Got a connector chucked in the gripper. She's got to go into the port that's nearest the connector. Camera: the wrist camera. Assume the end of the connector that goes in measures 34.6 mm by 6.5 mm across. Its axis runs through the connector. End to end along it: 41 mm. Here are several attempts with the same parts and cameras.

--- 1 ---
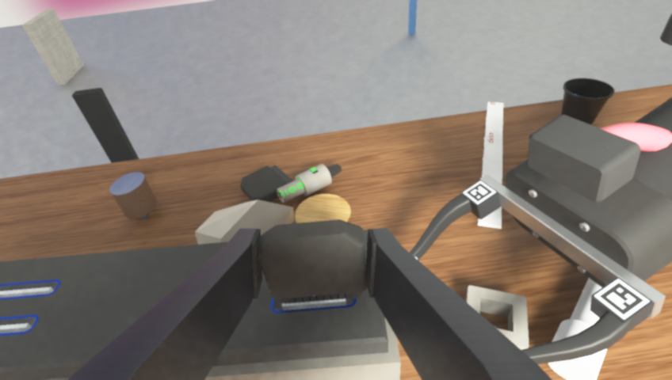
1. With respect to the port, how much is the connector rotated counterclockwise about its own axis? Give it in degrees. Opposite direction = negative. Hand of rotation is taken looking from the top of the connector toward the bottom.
0

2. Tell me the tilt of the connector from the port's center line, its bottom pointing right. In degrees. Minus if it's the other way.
0
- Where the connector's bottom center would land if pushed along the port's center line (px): (321, 299)
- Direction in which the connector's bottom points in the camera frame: [0.09, 0.75, 0.65]

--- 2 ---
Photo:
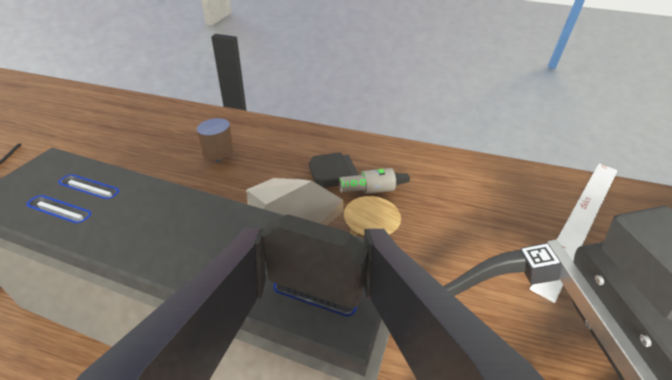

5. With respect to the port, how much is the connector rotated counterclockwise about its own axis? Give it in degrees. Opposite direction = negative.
0

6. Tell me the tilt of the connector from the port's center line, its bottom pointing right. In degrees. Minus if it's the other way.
0

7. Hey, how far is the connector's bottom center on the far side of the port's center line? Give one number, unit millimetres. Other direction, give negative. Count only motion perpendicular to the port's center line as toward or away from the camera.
0
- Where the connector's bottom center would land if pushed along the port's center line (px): (314, 295)
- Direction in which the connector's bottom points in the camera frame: [-0.03, 0.75, 0.66]

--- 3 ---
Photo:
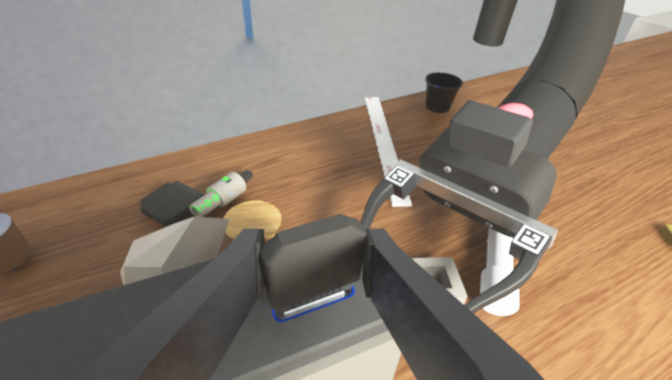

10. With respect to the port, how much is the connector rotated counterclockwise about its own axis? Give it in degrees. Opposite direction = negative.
0

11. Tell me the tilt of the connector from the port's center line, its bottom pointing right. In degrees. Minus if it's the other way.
0

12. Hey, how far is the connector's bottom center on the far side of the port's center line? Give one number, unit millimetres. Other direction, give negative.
0
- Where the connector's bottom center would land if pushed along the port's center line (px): (314, 300)
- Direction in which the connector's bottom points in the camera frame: [-0.04, 0.76, 0.65]
